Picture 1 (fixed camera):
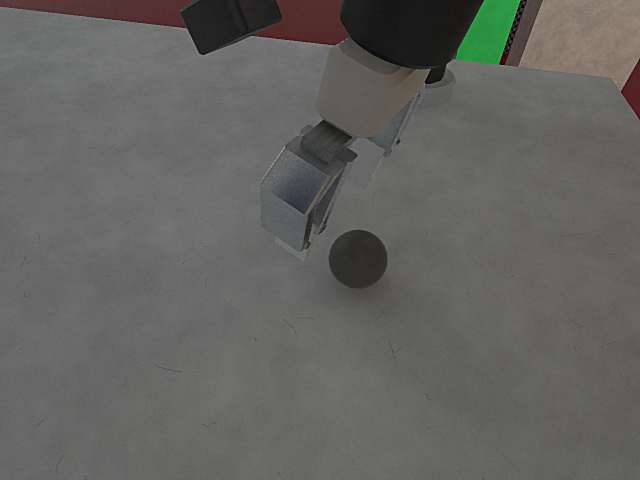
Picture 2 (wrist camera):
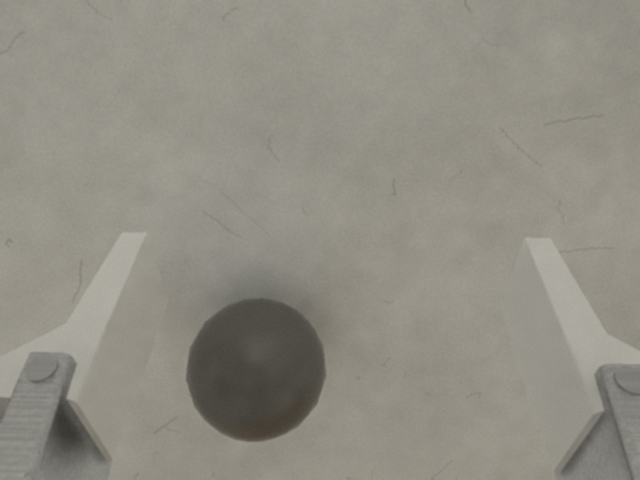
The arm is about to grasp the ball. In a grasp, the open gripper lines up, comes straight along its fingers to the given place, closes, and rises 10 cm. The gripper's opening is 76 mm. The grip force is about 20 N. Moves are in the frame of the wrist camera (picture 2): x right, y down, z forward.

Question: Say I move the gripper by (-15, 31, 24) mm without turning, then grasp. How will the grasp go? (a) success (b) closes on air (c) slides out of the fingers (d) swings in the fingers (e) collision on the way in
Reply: a
